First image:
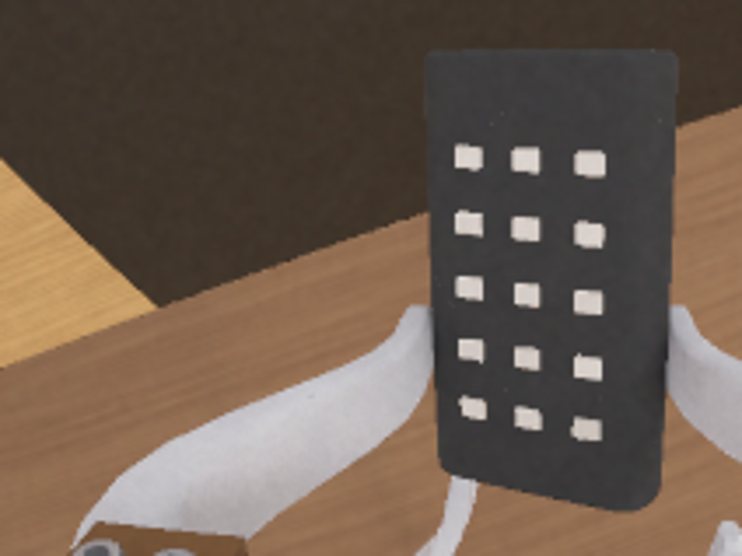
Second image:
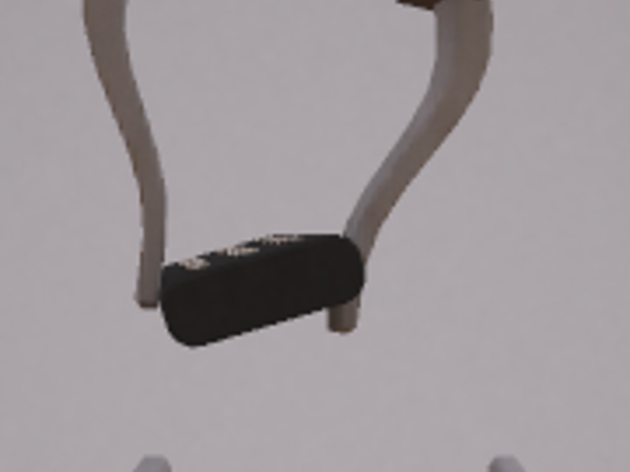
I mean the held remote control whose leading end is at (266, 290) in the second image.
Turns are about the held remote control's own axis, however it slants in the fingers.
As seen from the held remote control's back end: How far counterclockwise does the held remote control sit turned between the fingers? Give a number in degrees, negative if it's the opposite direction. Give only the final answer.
-23.7

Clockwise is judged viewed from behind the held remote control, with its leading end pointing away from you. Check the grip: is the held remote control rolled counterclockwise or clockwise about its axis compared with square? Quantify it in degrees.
Clockwise, 23.7 degrees
